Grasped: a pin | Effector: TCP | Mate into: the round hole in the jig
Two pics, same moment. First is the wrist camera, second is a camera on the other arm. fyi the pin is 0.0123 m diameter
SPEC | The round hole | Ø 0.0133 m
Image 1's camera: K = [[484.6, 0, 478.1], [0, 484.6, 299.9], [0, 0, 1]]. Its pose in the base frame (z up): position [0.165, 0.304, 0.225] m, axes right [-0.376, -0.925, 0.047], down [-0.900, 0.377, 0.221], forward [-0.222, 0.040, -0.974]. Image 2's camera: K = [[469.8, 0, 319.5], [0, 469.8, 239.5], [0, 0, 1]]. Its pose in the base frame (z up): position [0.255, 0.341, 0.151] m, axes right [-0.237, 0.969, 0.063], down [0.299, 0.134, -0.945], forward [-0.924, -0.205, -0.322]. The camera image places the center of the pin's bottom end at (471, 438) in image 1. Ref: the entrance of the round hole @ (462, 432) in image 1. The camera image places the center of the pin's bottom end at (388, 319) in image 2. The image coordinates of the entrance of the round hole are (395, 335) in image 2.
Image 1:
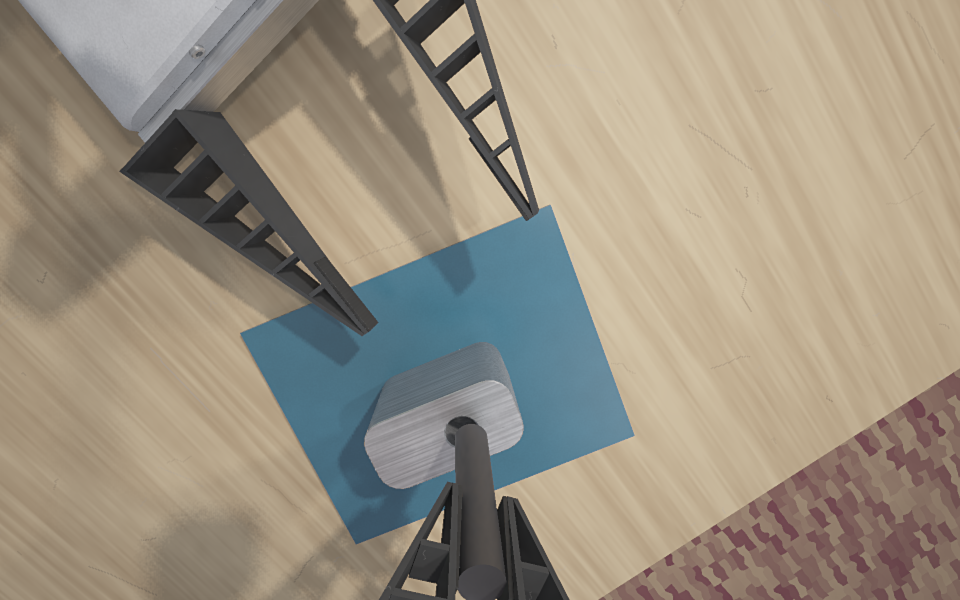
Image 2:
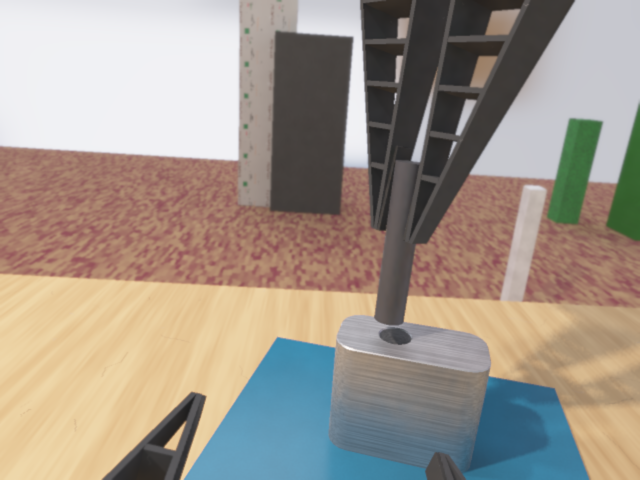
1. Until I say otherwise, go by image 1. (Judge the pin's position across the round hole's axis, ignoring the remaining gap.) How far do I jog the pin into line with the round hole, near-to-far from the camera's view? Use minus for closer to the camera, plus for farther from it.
+1 mm

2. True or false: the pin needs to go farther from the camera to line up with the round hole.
True

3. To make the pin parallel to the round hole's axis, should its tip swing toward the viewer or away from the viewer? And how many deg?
Away, 4°
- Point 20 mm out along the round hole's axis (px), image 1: (463, 460)
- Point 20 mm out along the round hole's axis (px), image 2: (401, 291)
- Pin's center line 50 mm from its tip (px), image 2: (406, 200)
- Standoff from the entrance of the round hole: 7 mm
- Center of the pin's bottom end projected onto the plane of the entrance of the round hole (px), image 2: (387, 334)
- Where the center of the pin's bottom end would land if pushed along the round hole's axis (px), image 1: (470, 429)
